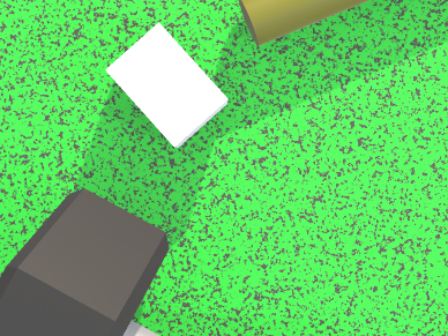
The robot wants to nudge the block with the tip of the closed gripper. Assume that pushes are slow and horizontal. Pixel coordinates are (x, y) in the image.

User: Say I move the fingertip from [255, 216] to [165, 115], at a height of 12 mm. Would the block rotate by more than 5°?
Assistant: Yes
